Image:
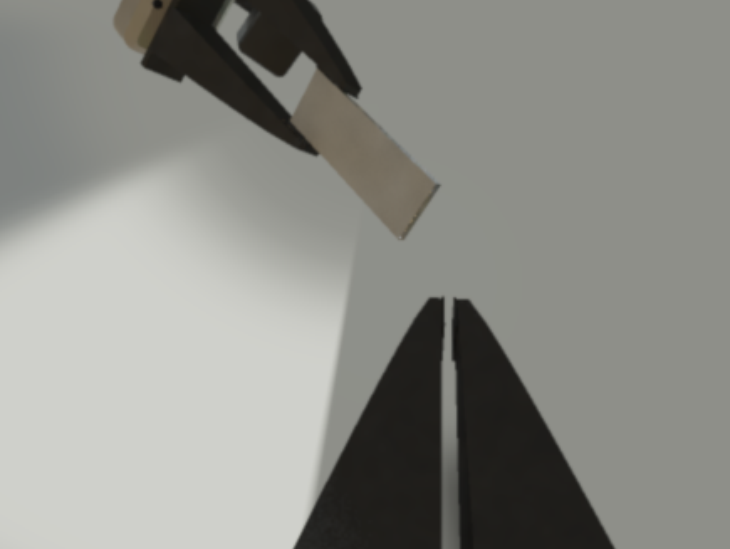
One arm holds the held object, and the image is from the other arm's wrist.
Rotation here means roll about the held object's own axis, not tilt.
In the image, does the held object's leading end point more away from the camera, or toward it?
Toward
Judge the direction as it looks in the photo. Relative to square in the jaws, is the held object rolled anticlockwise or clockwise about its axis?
Anticlockwise
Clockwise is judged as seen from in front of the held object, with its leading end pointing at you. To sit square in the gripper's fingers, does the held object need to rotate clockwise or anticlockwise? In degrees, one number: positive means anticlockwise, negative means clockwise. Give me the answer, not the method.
-7
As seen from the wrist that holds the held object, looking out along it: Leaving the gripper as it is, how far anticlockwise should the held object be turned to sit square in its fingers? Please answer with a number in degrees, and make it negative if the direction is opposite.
7
